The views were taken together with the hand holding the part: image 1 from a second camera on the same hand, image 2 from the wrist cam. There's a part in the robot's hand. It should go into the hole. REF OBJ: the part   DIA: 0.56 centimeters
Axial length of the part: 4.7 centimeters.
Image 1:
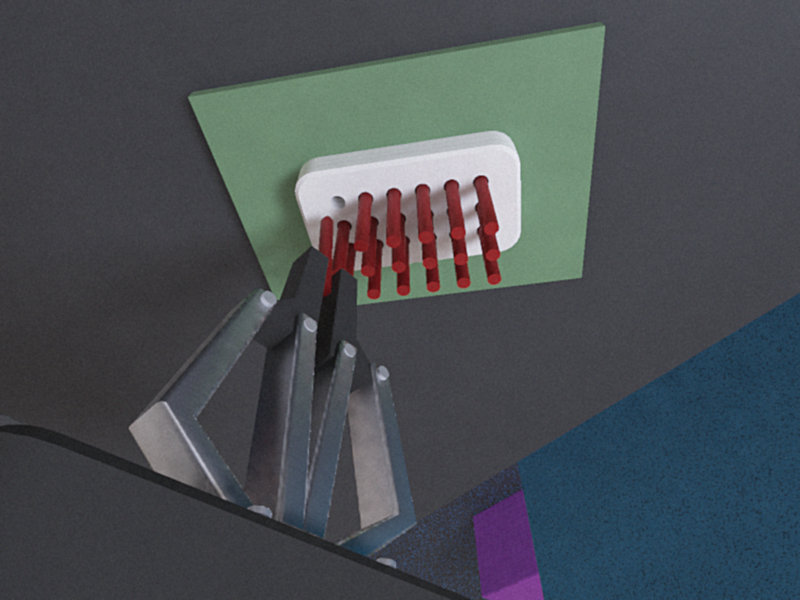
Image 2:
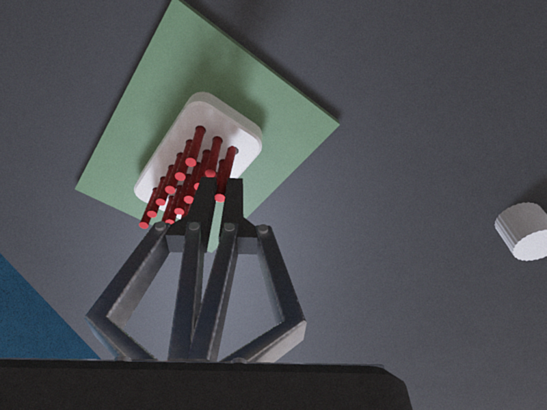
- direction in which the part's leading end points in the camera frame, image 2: [0.06, -0.69, 0.72]
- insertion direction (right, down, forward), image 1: [0.00, -0.66, 0.75]
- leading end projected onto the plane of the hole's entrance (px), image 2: (233, 142)
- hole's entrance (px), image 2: (233, 150)
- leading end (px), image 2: (232, 147)
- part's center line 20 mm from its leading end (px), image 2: (227, 166)
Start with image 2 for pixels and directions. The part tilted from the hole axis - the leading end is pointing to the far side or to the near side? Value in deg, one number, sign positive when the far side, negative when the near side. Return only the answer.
-2.9
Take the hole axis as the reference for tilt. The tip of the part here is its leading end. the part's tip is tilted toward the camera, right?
yes
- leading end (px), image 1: (327, 218)
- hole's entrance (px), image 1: (337, 202)
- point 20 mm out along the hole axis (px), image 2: (231, 168)
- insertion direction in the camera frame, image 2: [0.00, -0.66, 0.75]
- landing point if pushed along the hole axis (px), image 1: (328, 211)
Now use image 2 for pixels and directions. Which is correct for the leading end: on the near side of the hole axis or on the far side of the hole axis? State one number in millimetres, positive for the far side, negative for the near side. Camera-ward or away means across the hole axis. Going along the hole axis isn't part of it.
-6.1
